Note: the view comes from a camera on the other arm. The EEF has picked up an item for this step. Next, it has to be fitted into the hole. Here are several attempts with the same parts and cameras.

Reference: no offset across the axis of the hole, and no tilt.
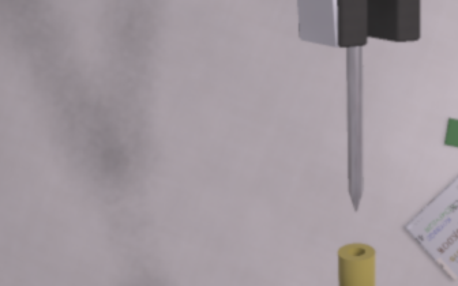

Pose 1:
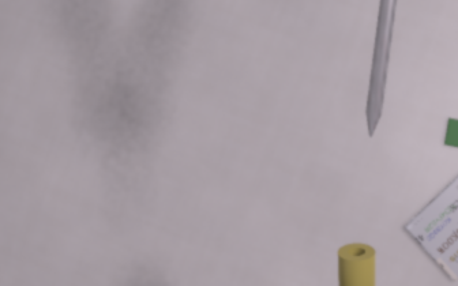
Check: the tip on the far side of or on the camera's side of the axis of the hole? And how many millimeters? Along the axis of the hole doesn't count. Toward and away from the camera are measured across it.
3.0 mm to the camera's side

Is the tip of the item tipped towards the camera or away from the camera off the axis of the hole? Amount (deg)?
5° towards
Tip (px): [370, 136]
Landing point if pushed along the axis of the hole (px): [370, 257]
